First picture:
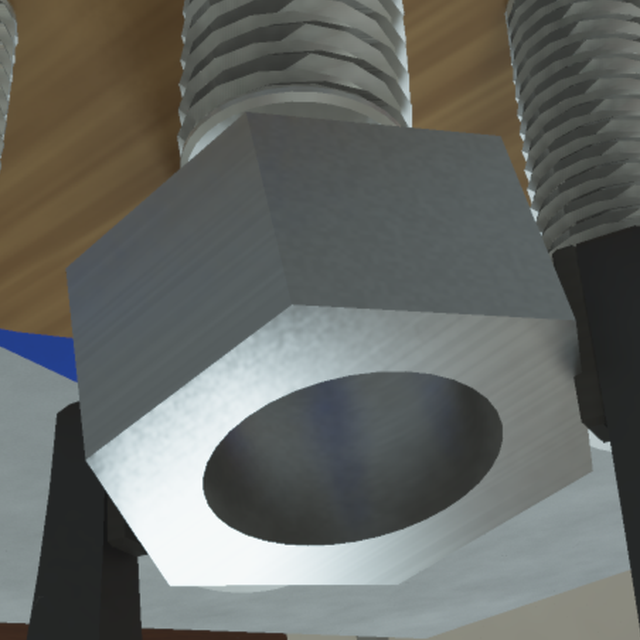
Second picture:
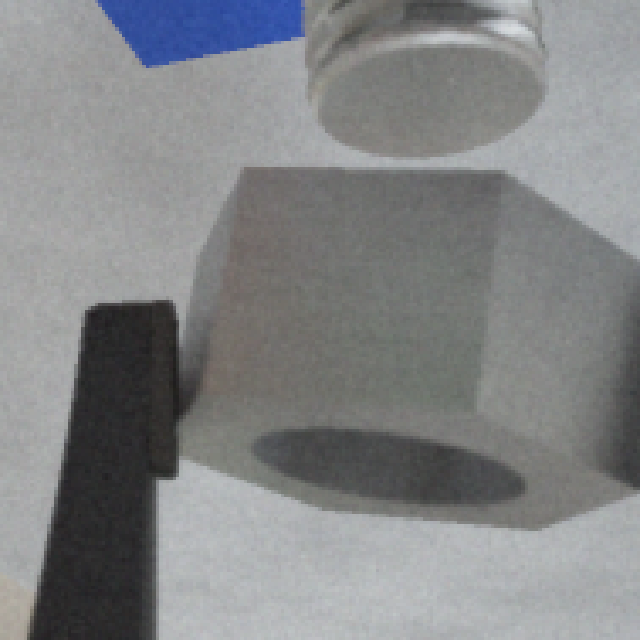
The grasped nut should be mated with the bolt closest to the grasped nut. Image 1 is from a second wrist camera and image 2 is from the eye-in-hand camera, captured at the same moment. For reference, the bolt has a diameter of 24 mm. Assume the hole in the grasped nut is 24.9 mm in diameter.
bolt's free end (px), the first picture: (296, 175)
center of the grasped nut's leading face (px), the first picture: (306, 280)
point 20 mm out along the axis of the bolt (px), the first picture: (300, 347)
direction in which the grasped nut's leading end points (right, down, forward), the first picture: [-0.14, -0.76, 0.63]
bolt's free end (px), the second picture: (428, 105)
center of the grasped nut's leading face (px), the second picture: (415, 260)
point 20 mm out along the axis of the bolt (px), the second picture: (446, 296)
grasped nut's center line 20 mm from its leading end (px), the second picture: (387, 465)
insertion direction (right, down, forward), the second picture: [-0.04, -0.92, 0.38]
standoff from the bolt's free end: 15 mm
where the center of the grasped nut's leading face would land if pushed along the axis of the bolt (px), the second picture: (404, 121)
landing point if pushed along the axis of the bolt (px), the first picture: (303, 151)

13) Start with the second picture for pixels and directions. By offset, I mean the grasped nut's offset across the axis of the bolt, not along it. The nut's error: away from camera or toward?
Away from the camera.

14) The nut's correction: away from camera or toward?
Toward the camera.

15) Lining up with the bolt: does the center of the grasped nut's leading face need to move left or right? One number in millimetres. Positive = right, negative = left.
3

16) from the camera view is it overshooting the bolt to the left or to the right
to the left

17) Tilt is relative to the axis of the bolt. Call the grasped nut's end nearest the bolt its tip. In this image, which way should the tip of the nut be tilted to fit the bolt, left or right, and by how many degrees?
Left, 11 degrees

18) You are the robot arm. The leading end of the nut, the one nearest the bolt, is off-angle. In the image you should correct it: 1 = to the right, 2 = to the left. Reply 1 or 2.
2

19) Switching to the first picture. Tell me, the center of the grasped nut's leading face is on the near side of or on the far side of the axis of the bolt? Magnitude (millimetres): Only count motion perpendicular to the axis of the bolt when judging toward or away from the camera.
near side, 4 mm

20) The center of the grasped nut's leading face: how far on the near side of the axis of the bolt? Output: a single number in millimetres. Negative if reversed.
4
